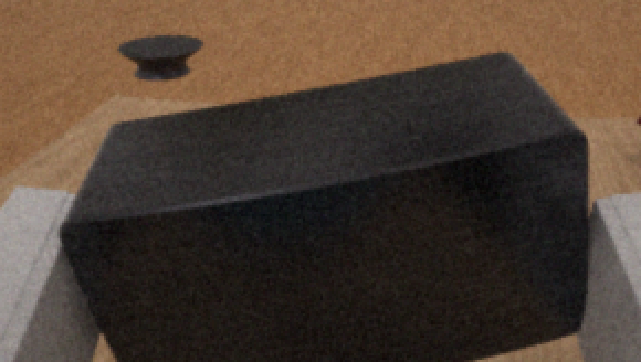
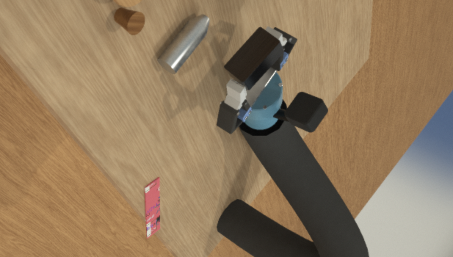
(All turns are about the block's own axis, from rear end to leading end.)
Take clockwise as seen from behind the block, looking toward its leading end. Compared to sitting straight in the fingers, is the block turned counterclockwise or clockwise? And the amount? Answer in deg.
Counterclockwise, 10 degrees
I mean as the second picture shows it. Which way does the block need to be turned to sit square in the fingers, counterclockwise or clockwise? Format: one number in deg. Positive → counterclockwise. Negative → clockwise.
10
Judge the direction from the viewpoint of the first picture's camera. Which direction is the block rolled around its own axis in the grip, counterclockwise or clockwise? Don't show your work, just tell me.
Counterclockwise
